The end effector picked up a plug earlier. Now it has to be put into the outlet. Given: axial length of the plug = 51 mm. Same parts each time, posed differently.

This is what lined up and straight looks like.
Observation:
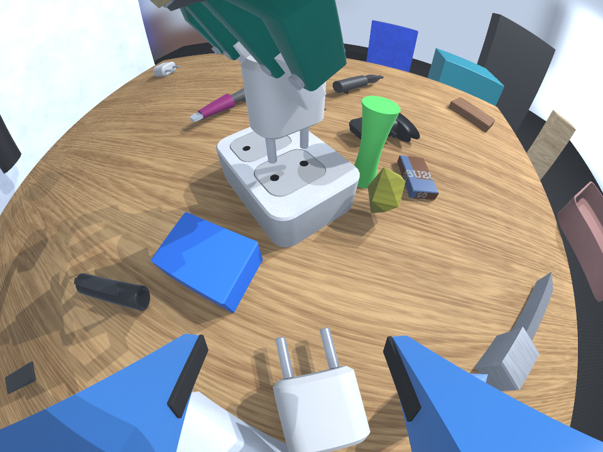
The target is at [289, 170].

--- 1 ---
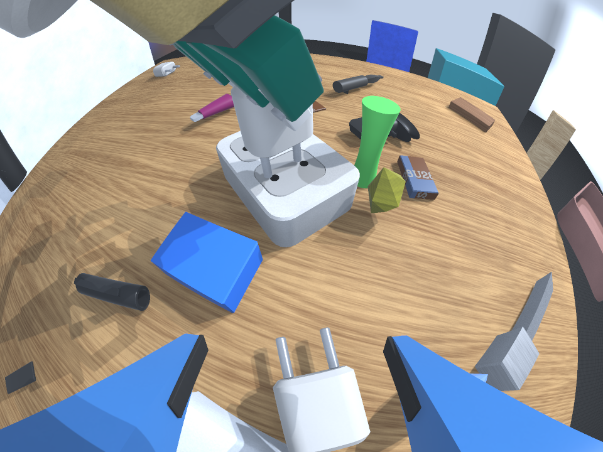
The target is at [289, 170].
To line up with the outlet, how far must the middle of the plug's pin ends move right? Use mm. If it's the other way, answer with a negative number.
3.3
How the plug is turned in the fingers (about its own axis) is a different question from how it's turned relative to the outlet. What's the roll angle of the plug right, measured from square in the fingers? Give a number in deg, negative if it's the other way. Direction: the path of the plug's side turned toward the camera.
0
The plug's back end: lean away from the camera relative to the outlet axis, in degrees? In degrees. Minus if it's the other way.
0

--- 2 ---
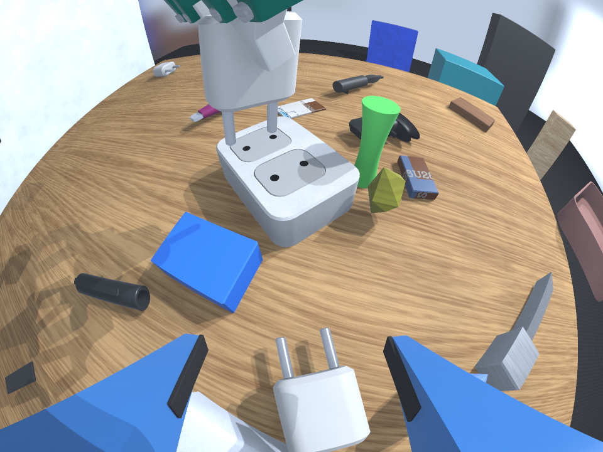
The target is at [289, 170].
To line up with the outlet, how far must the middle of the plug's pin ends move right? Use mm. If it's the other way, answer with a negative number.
15.9
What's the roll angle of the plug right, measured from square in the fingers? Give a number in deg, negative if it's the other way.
-3
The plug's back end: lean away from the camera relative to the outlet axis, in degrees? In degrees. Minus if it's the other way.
1

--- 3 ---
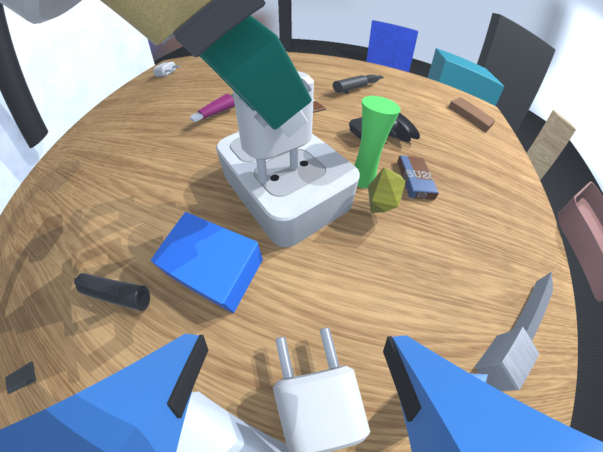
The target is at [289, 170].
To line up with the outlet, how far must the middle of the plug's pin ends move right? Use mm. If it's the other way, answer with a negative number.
5.6
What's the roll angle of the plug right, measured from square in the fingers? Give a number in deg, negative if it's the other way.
9
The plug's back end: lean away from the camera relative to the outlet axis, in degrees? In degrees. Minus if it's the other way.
6
